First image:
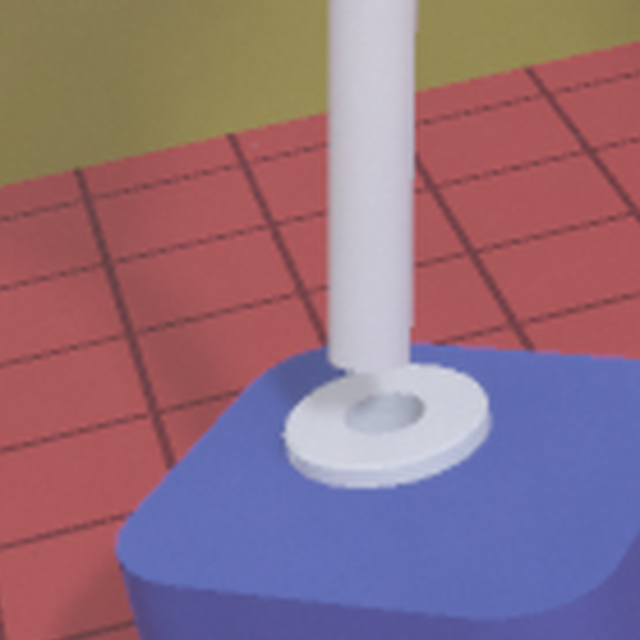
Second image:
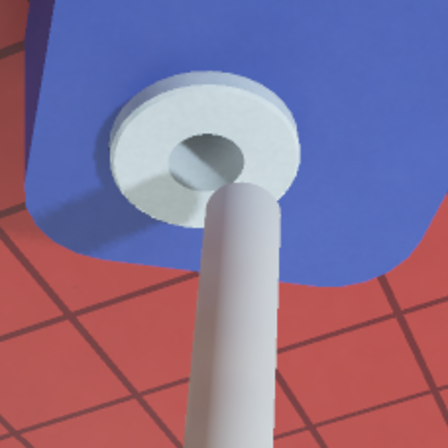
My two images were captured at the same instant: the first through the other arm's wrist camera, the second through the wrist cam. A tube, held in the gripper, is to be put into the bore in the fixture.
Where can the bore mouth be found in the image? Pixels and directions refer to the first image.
(385, 413)

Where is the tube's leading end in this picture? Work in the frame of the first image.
(369, 357)

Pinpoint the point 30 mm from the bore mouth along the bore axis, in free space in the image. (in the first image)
(329, 132)

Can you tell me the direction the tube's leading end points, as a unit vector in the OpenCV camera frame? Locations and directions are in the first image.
[-0.06, 0.88, 0.48]

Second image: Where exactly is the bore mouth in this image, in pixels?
(206, 163)

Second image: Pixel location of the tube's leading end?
(243, 213)

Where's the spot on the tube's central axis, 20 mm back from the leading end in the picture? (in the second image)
(234, 343)

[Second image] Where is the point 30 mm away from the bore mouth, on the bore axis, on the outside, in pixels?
(229, 386)

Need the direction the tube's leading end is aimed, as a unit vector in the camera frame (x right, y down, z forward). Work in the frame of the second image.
[0.00, -0.77, 0.64]

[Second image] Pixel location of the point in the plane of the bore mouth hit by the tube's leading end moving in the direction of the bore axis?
(236, 158)

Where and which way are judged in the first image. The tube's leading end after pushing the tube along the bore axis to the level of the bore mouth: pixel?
(383, 429)

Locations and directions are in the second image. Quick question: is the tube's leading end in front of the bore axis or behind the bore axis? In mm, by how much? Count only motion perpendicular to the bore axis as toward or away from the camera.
0.2 mm in front

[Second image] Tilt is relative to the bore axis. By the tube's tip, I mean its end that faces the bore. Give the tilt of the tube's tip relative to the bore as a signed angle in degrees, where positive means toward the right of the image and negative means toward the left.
+6°

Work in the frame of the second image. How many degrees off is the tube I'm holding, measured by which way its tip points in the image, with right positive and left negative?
6°

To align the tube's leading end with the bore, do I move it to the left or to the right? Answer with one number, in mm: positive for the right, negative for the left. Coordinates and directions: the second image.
-3.3

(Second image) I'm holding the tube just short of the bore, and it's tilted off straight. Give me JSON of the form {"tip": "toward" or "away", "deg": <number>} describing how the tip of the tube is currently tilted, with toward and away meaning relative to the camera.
{"tip": "away", "deg": 10}

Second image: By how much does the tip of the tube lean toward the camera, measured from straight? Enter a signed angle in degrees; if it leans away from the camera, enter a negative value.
-10°
